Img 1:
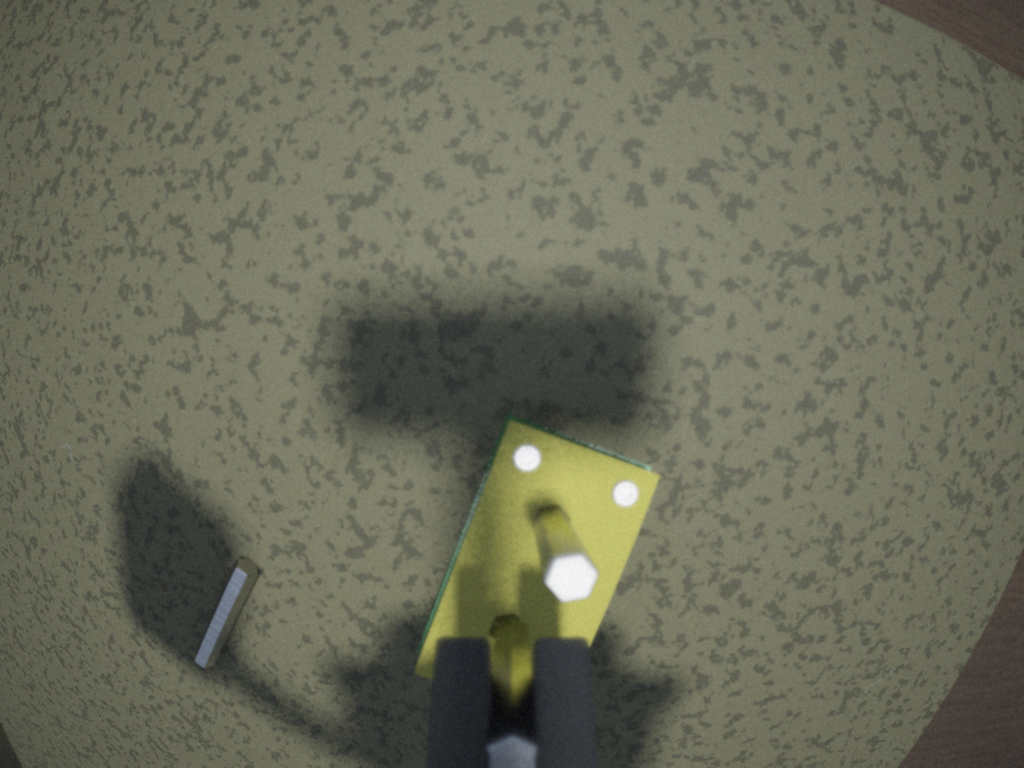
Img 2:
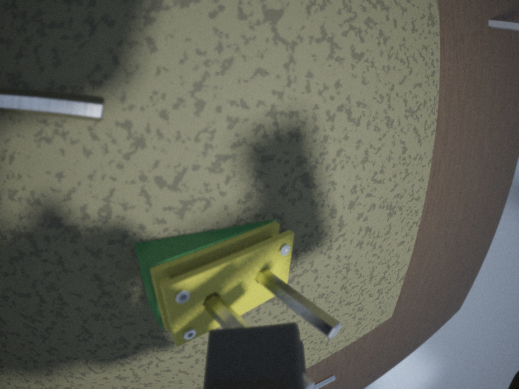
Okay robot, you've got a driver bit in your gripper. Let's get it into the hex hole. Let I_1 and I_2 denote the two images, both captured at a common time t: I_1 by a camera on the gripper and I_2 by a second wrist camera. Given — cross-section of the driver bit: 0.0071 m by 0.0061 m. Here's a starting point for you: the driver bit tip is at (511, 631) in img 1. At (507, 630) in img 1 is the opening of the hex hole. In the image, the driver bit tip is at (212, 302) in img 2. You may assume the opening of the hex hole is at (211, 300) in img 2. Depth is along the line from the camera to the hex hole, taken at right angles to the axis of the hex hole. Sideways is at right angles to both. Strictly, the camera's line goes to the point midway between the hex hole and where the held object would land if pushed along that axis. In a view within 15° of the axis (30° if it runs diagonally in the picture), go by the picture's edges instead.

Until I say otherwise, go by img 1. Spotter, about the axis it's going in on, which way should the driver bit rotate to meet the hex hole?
Clockwise

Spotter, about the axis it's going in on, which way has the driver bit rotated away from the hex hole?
Counterclockwise

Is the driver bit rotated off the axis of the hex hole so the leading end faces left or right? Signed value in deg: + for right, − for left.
0
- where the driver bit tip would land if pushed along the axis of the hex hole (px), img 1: (511, 631)
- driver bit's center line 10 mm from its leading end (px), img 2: (228, 319)
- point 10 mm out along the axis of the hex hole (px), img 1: (507, 650)
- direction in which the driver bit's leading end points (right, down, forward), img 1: [0.00, 0.07, 1.00]

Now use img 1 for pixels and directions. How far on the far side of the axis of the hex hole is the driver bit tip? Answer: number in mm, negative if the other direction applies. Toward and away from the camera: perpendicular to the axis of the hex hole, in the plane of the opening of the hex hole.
0

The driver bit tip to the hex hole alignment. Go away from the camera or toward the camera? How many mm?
0 mm
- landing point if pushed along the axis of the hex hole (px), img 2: (211, 301)
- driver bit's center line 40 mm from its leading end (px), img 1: (512, 737)
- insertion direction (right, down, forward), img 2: [-0.64, -0.35, 0.68]

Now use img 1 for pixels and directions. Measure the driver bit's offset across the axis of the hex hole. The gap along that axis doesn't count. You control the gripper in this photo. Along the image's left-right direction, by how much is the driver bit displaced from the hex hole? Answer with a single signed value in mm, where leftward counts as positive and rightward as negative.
-1 mm

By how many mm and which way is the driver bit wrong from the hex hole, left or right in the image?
1 mm right
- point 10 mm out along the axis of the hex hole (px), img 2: (228, 317)

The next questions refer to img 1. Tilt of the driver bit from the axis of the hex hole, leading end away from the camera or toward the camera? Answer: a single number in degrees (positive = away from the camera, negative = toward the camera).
1
